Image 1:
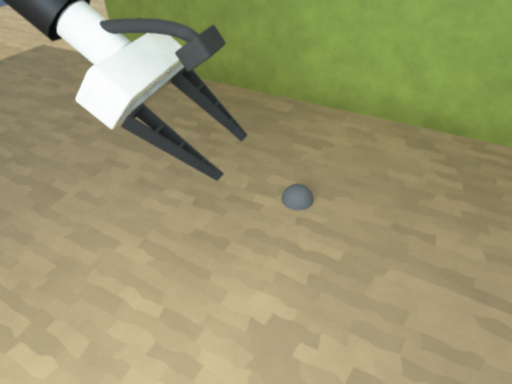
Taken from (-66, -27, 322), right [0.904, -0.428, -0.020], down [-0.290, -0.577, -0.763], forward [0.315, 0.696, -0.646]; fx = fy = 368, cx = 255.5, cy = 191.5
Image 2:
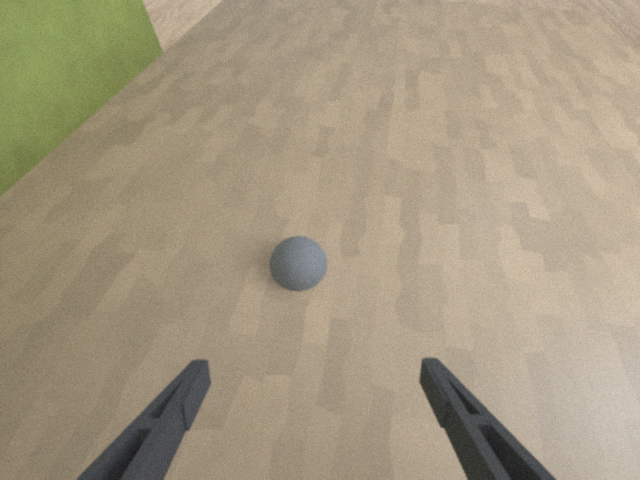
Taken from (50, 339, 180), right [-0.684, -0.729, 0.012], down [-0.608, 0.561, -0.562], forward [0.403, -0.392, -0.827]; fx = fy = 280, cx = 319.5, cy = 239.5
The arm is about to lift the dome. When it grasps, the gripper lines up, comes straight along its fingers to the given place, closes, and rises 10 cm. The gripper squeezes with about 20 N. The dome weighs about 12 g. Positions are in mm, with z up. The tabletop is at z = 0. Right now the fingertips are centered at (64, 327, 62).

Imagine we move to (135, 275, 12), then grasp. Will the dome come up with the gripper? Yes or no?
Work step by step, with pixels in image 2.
Open fingertips: (244, 249) and (358, 249)
Their height above the table: 12 mm
Way in: clear.
The fingers overlap it by 17 mm from their tips.
Width at the pads: 37 mm
Once gripped, the pads press on it about 25° from head-on.
Weight: about 12 g
Center of mass: (297, 259)
The pads can hold that.
Answer: Yes

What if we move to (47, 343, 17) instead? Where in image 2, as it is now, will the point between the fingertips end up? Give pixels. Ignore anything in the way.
(314, 442)

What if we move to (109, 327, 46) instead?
(255, 305)

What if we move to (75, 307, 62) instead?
(331, 317)
